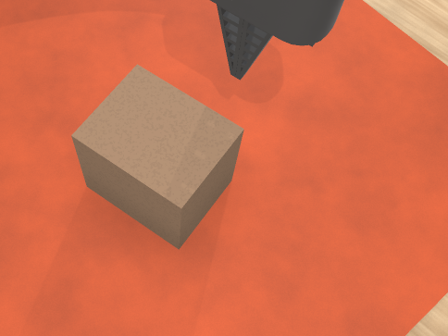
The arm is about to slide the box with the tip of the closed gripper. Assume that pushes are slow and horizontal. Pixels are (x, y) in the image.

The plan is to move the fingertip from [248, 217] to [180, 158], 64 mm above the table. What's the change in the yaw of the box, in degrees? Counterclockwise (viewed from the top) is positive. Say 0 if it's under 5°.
0
